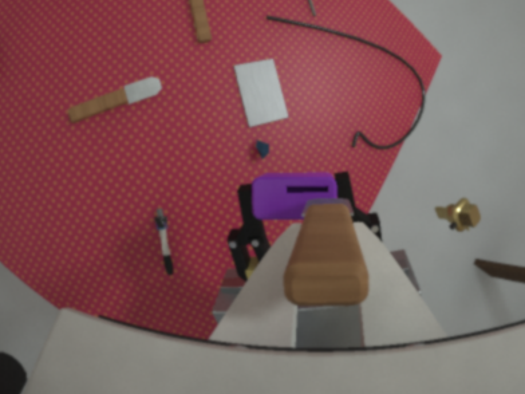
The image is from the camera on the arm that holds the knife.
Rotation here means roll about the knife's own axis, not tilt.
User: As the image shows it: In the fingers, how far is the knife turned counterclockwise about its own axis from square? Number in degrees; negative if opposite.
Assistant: 0
